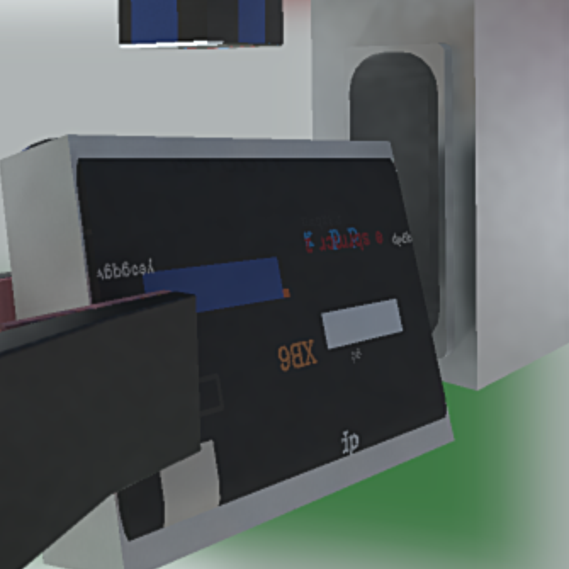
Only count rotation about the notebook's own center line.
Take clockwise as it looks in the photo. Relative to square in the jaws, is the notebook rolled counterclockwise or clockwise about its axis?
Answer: counterclockwise
